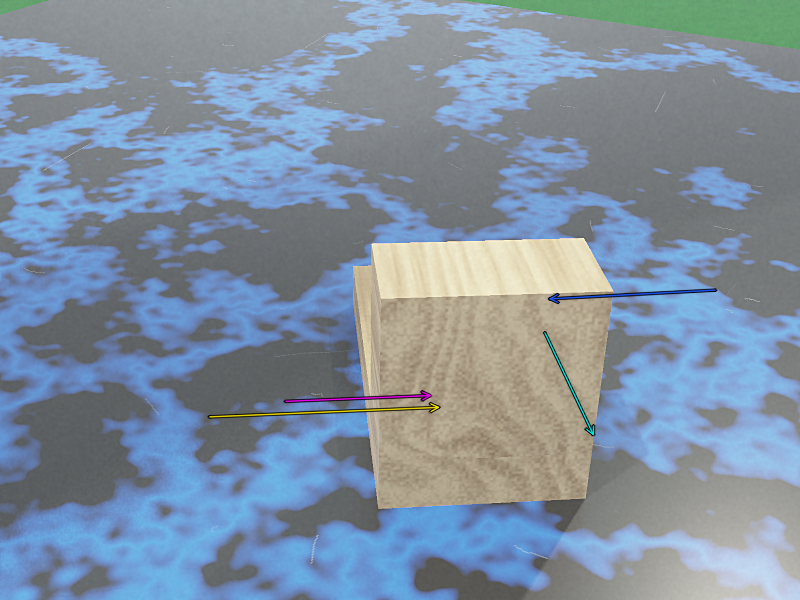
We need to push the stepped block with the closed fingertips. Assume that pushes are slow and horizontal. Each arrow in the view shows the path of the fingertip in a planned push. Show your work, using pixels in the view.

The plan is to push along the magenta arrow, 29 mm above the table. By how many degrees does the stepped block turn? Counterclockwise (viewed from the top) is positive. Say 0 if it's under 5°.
Center of mass: (466, 360)
Path: (285, 401) to (430, 395)
Looking along the push, its line passes 29 mm right of the center of mass.
Pushing on the right turns it counterclockwise.
Answer: 15
